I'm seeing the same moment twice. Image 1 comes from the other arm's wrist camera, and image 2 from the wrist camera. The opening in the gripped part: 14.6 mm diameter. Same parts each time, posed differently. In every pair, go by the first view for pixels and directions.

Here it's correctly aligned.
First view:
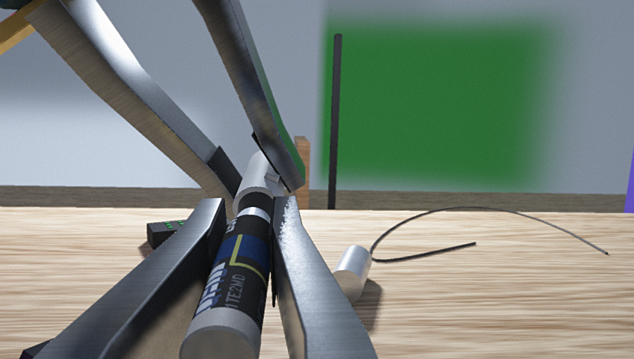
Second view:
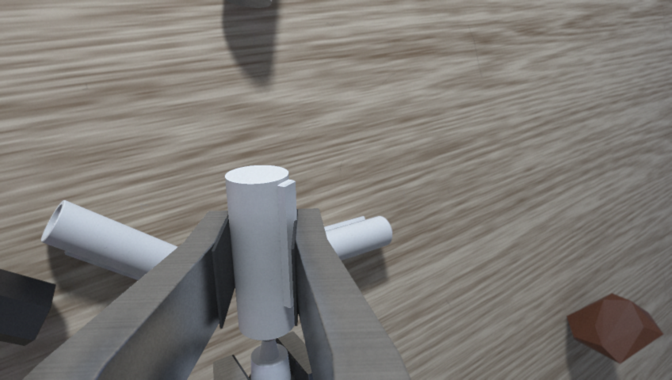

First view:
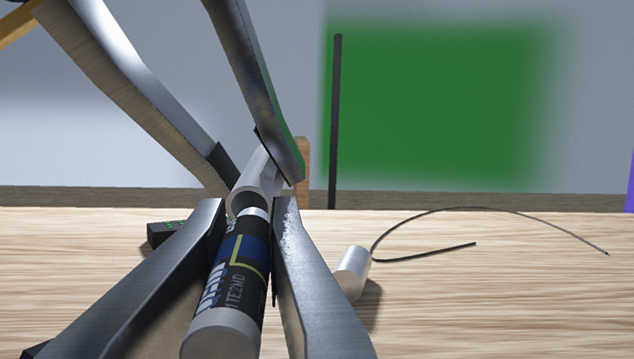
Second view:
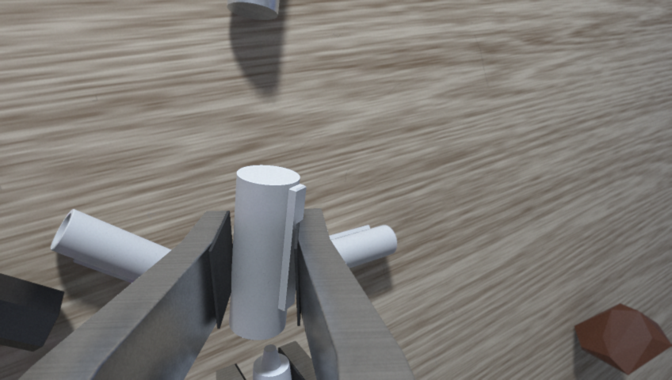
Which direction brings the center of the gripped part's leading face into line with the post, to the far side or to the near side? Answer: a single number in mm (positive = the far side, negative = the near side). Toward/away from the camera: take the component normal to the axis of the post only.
-2.1
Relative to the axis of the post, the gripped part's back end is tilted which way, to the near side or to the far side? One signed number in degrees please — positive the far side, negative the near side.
-6
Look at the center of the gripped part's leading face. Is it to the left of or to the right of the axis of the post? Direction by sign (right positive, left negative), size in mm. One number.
-2.9
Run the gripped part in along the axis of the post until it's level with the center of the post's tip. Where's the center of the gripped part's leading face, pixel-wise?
[246, 218]
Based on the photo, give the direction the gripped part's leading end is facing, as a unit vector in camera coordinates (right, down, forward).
[-0.08, 0.40, -0.91]

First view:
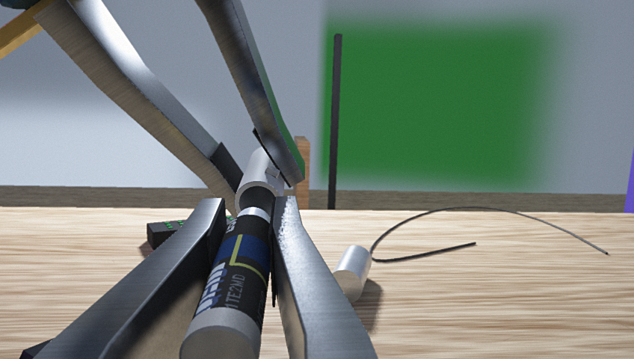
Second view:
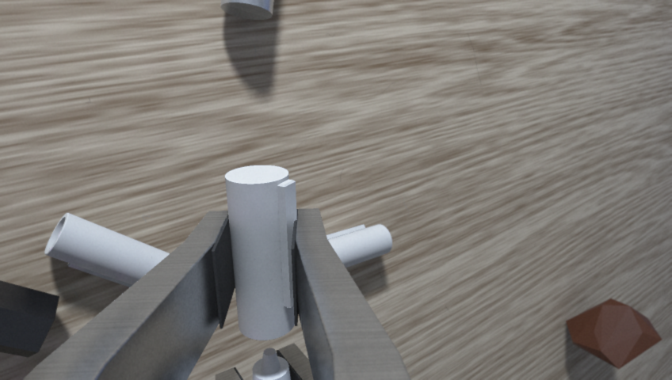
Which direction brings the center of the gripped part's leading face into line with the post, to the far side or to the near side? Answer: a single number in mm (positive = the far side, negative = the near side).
0.1
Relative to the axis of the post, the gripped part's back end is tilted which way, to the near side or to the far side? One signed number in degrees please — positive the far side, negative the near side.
0
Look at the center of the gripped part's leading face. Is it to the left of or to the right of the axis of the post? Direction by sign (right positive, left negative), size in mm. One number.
-0.3
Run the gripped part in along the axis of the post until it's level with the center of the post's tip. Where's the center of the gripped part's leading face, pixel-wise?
[254, 215]
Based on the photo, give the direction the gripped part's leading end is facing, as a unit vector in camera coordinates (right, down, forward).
[0.02, 0.33, -0.94]

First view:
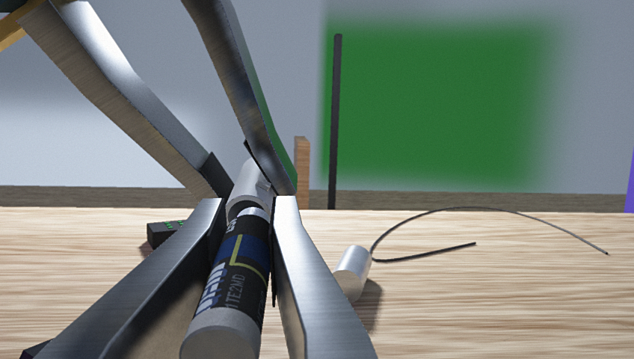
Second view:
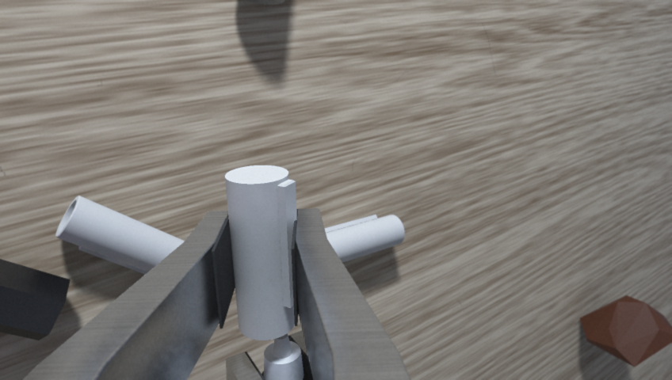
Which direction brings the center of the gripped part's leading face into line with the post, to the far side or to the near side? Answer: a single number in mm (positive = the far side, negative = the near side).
-3.7
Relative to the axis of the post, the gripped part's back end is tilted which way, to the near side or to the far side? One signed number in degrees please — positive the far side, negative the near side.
0
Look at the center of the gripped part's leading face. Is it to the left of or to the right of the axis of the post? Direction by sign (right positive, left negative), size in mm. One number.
-2.6
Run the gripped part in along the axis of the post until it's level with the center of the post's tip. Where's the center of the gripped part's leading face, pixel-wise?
[245, 223]
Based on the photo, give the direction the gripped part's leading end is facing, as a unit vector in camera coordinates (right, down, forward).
[0.02, 0.33, -0.94]

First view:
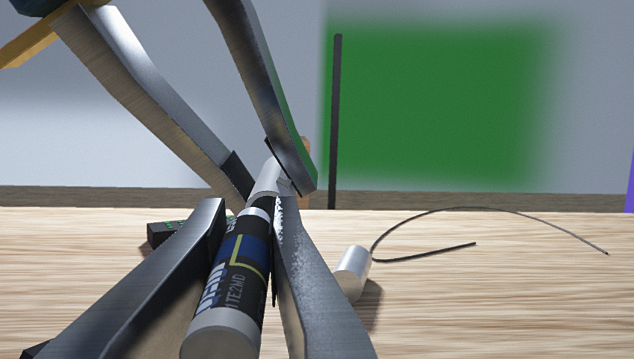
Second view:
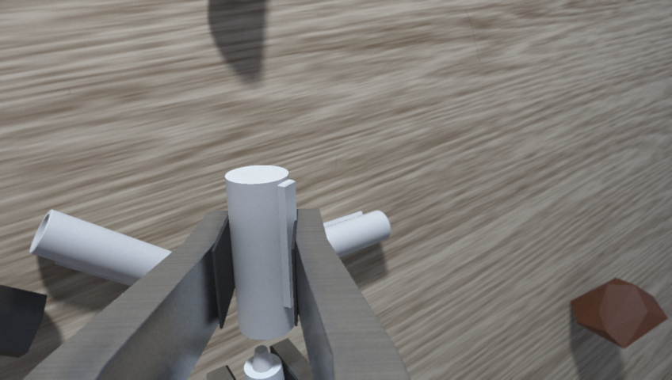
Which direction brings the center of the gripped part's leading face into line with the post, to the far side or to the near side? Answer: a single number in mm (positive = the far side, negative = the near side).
-1.2
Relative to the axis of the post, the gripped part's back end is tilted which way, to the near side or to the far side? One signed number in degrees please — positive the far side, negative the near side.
0
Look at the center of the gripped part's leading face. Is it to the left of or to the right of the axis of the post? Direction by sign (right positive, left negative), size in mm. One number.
4.4
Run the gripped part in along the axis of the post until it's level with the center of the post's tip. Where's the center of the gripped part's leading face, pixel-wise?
[266, 221]
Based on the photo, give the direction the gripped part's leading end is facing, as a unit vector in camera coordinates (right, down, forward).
[-0.02, 0.31, -0.95]

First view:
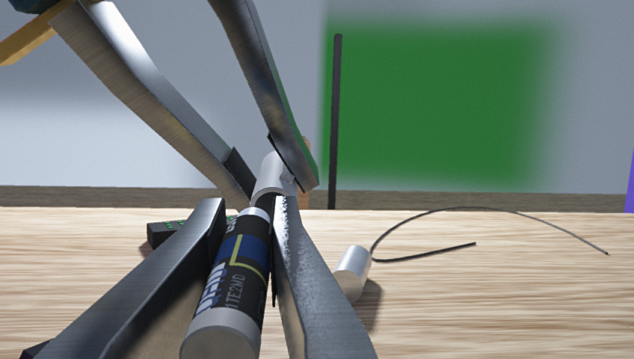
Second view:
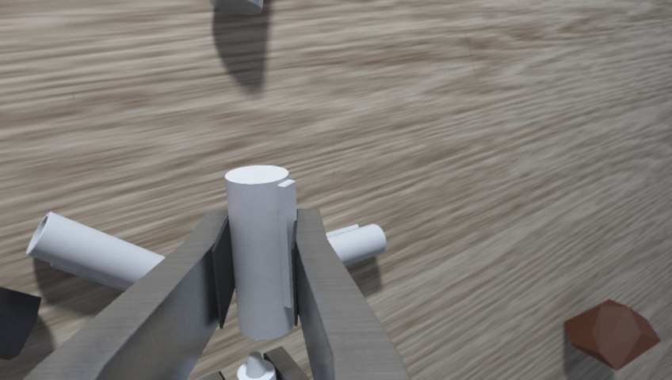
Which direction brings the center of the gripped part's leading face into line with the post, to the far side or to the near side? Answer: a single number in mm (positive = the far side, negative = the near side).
-0.1
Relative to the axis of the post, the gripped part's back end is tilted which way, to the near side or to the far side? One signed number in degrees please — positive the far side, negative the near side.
0
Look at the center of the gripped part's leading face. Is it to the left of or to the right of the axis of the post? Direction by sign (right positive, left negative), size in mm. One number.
5.9
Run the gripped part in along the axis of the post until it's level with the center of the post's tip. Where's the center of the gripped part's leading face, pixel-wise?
[271, 219]
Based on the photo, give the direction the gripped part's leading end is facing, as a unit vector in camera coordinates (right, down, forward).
[0.02, 0.33, -0.94]
